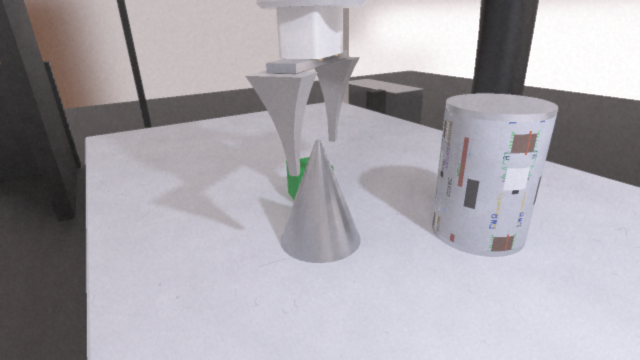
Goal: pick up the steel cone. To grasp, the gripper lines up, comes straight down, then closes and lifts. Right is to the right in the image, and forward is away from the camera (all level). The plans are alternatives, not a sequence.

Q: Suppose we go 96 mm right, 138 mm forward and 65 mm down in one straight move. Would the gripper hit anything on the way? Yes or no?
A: Yes

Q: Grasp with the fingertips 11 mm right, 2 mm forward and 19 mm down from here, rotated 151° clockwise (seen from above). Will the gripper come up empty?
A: Yes.
